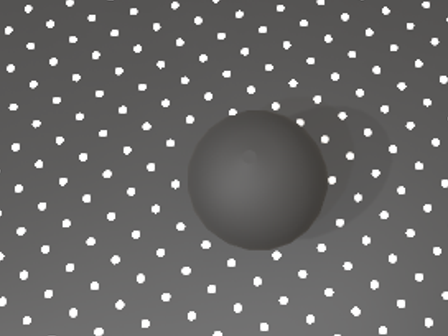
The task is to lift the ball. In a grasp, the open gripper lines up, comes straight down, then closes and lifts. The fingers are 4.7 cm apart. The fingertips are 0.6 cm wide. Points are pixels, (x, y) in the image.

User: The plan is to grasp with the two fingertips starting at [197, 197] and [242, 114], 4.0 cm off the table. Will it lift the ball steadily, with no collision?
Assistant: No
